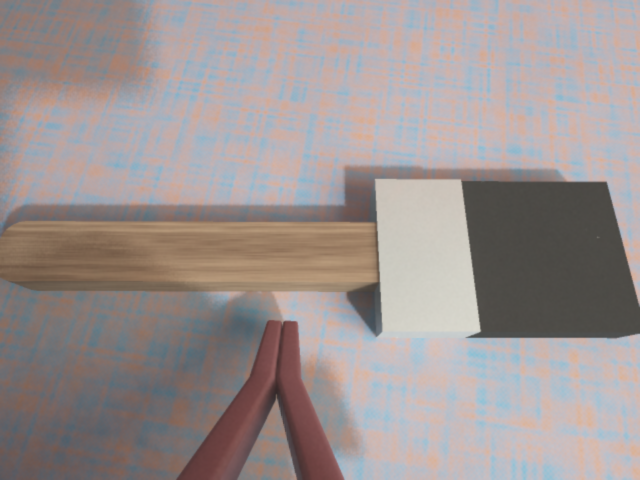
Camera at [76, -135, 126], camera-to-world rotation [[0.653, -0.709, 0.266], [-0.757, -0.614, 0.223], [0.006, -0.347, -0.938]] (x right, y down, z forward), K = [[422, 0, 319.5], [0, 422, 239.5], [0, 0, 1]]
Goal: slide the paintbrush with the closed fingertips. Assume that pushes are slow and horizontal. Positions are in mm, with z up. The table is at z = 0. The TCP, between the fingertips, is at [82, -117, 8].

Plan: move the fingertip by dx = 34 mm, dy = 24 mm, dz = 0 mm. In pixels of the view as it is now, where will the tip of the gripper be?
[300, 196]

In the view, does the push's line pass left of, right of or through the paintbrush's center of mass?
Left of it

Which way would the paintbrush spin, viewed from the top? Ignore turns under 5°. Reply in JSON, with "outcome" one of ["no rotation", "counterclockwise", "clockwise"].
{"outcome": "clockwise"}
